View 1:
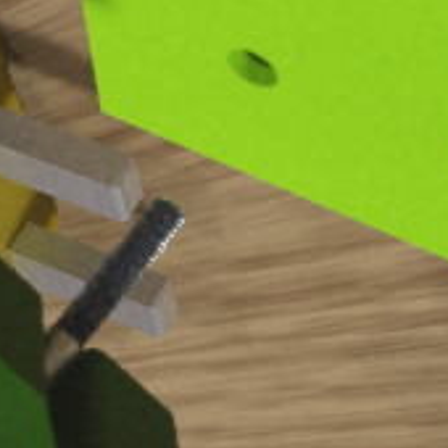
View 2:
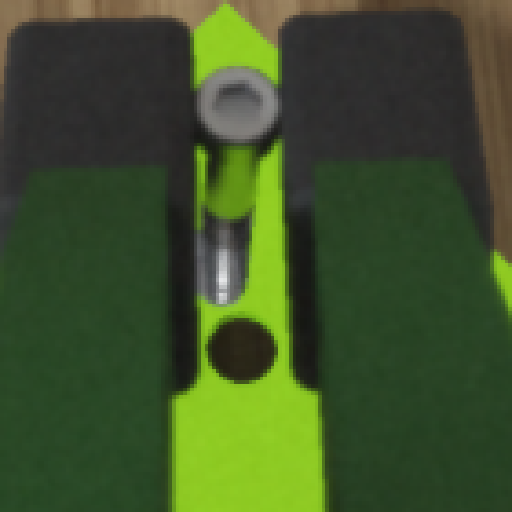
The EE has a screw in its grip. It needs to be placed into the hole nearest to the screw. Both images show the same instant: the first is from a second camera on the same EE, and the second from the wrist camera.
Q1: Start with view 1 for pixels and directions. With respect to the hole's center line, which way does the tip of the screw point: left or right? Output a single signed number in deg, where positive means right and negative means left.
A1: 6
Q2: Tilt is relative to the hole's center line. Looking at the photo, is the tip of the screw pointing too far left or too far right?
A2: It's pointing too far right.
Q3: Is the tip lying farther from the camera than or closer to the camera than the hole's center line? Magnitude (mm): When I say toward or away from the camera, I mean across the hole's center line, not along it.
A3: farther, 1.4 mm
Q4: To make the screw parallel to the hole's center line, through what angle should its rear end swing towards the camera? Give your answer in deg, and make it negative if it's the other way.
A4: 7
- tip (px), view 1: (171, 207)
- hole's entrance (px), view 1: (252, 68)
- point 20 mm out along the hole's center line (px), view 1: (125, 268)
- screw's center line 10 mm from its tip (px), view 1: (91, 306)
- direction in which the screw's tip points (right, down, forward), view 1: [0.62, -0.72, 0.30]
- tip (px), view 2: (221, 283)
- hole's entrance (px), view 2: (241, 347)
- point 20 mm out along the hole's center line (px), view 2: (239, 274)
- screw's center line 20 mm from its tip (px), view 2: (234, 142)
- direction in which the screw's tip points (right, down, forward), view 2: [-0.02, 0.52, 0.86]
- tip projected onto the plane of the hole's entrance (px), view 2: (224, 331)
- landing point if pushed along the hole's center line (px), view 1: (253, 79)
